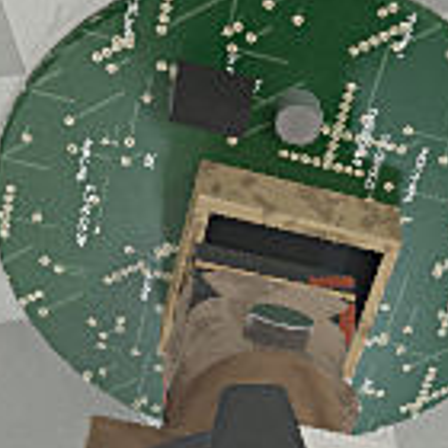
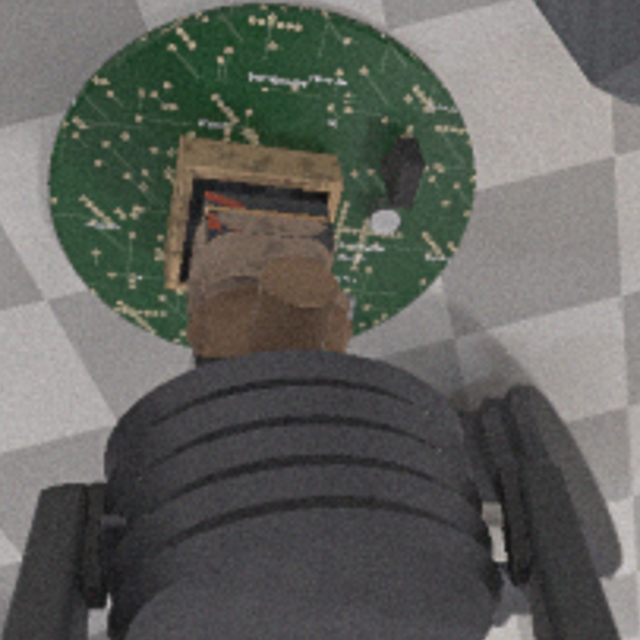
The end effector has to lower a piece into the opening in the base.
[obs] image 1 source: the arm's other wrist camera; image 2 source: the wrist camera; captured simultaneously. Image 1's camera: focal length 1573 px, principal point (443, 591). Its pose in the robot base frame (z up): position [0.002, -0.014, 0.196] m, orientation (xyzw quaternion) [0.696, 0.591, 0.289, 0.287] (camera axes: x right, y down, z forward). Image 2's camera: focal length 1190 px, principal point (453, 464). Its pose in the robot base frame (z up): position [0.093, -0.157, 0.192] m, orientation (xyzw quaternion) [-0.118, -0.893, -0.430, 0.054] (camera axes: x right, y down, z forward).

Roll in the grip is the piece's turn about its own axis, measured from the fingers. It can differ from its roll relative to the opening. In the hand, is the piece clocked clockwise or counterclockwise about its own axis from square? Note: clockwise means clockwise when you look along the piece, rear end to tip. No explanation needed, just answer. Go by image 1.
Clockwise

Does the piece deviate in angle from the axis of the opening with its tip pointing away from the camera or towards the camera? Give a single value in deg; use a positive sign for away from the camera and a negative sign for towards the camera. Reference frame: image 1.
0.0
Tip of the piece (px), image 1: (258, 317)
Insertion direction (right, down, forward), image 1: [-0.06, -0.74, 0.67]
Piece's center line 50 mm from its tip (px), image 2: (295, 498)
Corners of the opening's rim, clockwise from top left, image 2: (193, 176), (331, 192), (305, 294), (177, 283)
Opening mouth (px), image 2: (252, 238)
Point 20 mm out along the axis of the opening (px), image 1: (275, 415)
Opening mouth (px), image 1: (276, 302)
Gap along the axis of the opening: 3.6 mm
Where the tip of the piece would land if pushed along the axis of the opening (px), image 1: (258, 298)
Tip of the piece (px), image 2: (257, 242)
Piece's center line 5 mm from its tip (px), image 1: (257, 345)

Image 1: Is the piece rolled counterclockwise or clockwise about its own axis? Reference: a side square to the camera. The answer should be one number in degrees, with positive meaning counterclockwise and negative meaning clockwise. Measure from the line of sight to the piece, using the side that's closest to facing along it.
-11.9

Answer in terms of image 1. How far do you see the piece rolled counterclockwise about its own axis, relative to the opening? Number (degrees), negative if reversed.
0.4
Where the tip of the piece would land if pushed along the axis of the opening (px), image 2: (255, 227)

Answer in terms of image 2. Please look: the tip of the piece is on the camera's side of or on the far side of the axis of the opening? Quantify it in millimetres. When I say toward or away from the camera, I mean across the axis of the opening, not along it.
Camera's side, 2.1 mm

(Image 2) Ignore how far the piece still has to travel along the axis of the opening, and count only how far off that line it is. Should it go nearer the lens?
No
